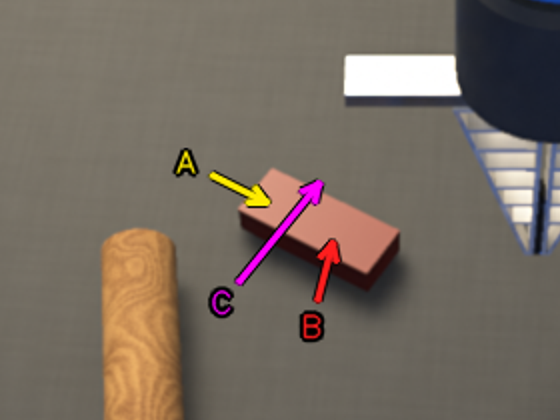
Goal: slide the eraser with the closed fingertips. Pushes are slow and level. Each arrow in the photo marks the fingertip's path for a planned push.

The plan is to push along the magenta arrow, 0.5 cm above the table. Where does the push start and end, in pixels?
From [239, 281] to [318, 184]

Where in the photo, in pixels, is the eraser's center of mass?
[319, 229]

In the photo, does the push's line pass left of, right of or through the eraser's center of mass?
Left of it

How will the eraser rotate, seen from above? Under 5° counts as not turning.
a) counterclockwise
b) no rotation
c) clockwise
c
